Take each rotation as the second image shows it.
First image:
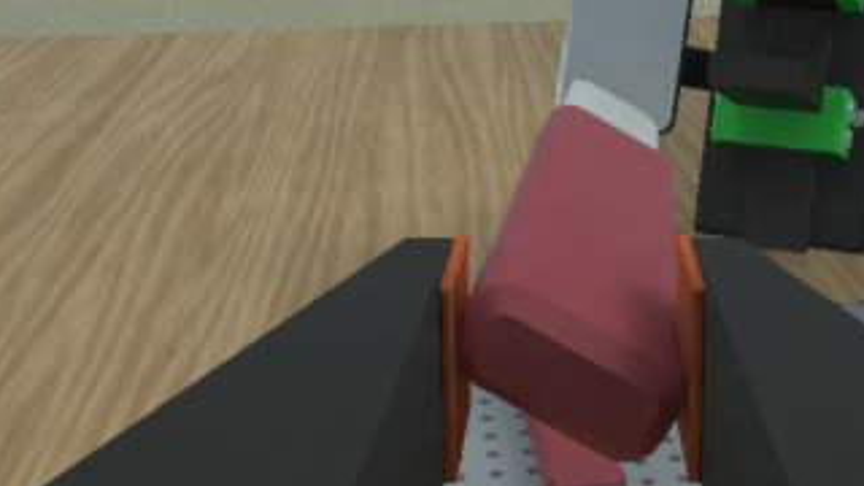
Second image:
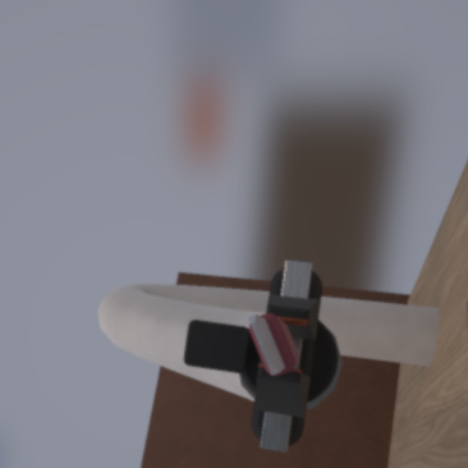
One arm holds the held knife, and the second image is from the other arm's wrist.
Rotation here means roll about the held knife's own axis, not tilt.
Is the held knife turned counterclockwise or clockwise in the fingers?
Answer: Counterclockwise
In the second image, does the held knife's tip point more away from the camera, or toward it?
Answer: Toward
